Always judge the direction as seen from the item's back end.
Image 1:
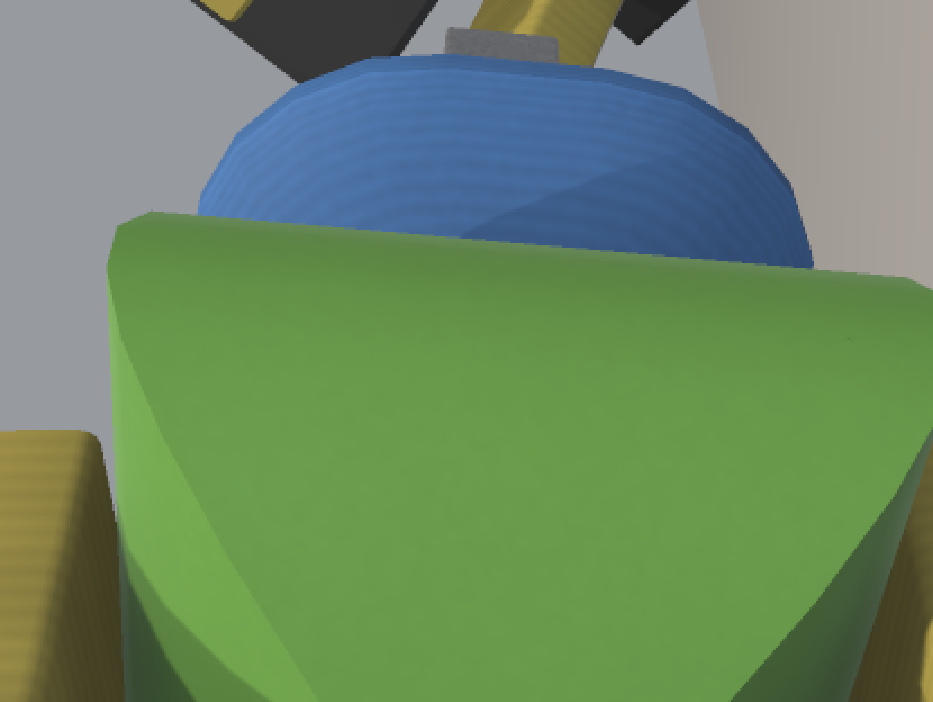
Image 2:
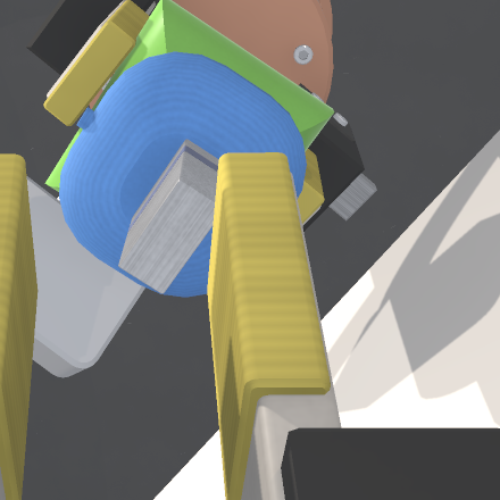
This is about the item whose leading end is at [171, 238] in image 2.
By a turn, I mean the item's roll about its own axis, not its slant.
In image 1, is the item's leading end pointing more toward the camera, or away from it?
away
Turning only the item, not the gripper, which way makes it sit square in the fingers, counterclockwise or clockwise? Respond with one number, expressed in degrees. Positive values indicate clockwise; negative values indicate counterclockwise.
-6
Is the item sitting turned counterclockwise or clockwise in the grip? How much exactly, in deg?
6 degrees clockwise
